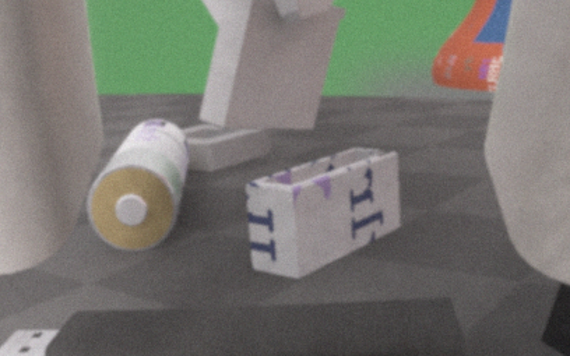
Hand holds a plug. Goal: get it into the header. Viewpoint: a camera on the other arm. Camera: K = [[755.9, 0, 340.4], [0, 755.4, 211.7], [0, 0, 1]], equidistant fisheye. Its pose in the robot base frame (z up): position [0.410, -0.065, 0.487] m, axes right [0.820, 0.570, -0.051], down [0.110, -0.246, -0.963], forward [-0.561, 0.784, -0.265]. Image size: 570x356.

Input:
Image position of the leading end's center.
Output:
(259, 125)

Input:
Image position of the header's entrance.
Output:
(326, 165)

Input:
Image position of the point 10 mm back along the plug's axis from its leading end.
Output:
(272, 68)

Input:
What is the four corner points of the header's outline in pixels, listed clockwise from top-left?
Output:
(258, 181), (356, 149), (386, 151), (290, 185)

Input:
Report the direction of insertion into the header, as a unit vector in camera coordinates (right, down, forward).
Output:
[0.05, 0.96, 0.26]

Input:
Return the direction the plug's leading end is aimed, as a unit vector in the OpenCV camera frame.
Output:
[-0.24, 0.94, 0.25]

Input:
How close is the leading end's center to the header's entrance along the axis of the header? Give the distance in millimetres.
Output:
4 mm

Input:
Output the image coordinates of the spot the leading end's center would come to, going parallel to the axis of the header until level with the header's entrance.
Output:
(260, 146)

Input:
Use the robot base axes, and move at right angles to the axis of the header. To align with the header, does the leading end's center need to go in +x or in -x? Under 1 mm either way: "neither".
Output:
+x

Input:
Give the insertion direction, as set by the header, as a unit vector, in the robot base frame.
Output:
[0.00, 0.00, -1.00]

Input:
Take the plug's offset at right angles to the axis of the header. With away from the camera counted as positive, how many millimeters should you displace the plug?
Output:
-20 mm

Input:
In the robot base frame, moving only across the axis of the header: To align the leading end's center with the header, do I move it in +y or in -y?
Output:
-y

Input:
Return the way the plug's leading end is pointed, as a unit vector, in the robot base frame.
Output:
[-0.23, -0.17, -0.96]

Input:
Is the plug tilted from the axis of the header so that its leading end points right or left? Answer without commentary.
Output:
Left

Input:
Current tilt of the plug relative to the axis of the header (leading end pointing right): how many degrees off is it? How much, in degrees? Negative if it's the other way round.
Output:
-16.9
